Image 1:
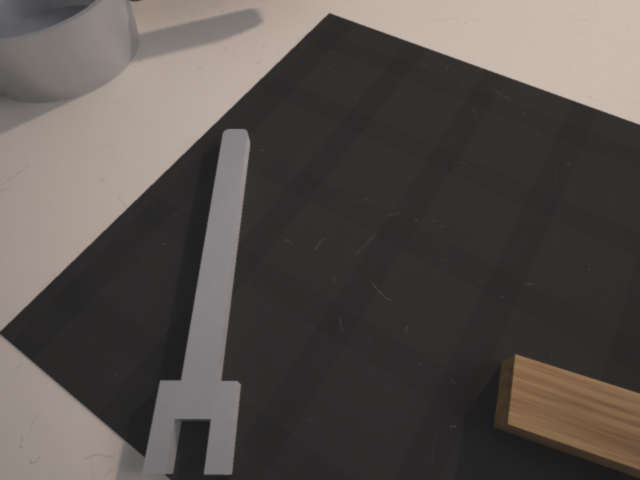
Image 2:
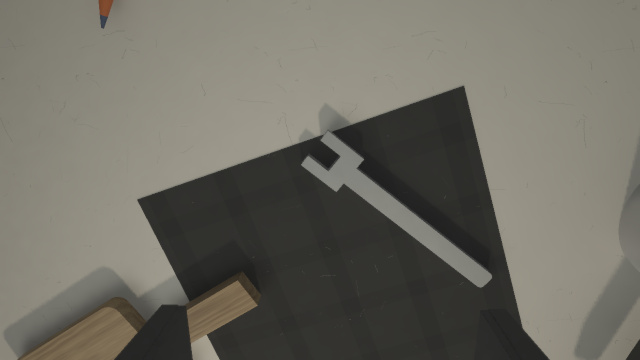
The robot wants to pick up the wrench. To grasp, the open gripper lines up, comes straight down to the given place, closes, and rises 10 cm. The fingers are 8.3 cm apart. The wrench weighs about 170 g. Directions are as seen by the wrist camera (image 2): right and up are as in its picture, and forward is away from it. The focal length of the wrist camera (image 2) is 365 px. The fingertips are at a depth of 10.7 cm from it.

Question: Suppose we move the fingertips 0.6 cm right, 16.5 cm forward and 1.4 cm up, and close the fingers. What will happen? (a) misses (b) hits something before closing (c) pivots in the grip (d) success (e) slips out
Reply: b

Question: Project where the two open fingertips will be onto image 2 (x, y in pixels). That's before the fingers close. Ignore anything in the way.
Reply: (277, 223) and (389, 224)

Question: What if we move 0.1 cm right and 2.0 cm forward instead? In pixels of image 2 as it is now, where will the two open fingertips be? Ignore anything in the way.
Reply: (214, 312) and (454, 315)

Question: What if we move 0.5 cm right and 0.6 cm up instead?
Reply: (206, 314) and (491, 318)
